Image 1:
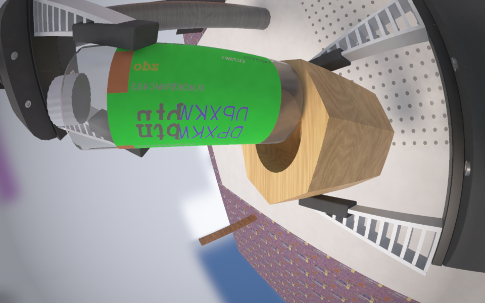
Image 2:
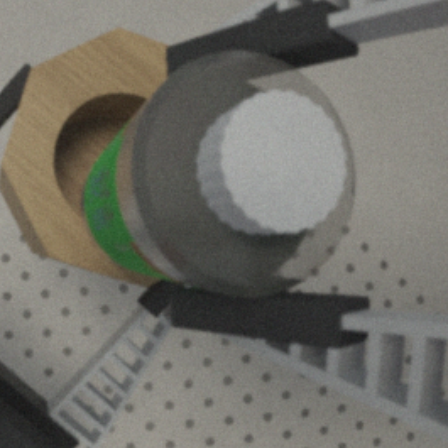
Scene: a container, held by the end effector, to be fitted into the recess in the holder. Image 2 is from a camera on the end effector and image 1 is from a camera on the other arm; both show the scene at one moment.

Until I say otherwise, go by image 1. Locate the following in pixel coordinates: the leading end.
(277, 102)

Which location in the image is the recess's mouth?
(273, 130)

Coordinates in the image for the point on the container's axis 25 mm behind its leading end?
(230, 97)

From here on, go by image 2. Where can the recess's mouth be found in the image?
(123, 161)

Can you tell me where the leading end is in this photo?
(146, 204)

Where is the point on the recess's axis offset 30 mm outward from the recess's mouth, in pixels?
(149, 146)

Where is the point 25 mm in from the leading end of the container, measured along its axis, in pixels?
(165, 198)

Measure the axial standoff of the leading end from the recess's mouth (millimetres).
1.2

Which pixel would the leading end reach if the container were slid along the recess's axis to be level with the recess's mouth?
(145, 204)

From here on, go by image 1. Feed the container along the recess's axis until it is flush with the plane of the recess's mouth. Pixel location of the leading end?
(278, 102)

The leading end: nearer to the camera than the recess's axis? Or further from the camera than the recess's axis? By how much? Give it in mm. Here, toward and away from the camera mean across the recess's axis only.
2.2 mm nearer

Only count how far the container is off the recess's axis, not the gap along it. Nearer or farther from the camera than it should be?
nearer

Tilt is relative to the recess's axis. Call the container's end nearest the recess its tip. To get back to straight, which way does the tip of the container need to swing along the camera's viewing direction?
Toward the camera

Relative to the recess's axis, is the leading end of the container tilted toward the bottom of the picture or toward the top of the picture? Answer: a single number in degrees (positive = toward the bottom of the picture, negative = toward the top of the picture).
-2

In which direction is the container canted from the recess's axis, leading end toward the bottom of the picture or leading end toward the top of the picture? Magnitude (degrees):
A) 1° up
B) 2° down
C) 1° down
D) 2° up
D

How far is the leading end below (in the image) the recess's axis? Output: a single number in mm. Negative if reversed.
-14.5
